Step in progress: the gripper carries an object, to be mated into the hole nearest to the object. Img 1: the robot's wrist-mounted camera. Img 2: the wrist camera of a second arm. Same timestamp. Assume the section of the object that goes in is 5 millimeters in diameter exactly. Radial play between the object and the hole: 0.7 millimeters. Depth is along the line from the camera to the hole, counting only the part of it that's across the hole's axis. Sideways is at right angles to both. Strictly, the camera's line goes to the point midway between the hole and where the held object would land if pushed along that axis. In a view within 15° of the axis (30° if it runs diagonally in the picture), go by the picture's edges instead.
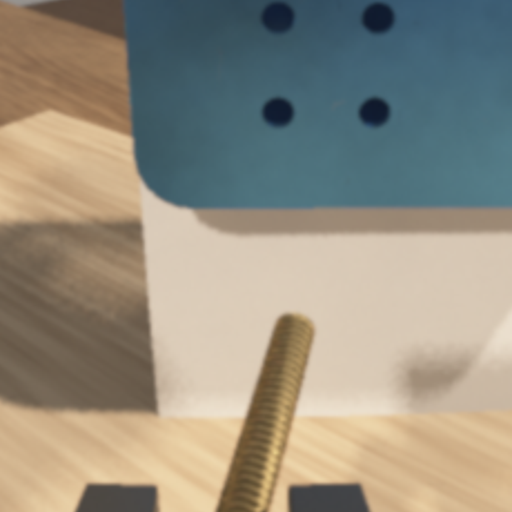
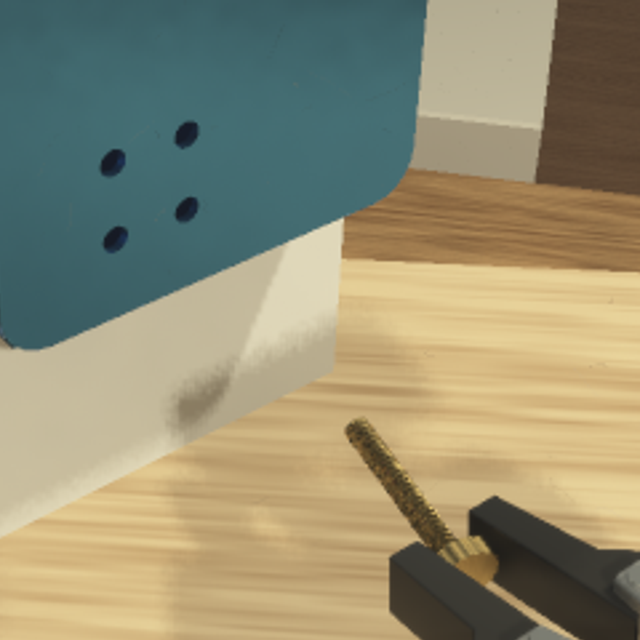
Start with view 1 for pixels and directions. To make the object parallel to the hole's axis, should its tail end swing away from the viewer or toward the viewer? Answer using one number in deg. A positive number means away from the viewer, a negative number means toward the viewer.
-4
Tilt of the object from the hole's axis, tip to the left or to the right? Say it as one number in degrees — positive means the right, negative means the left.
13
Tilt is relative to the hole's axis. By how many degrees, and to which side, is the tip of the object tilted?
13° to the right
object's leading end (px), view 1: [295, 327]
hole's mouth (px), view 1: [278, 112]
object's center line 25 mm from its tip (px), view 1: [249, 486]
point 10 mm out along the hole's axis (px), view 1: [279, 131]
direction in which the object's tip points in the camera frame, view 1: [0.21, -0.53, 0.82]
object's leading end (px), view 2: [355, 426]
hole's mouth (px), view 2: [115, 239]
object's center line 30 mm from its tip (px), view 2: [443, 545]
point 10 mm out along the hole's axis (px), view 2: [143, 261]
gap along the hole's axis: 75.9 mm
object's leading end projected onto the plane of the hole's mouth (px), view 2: [115, 237]
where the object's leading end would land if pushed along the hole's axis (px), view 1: [277, 109]
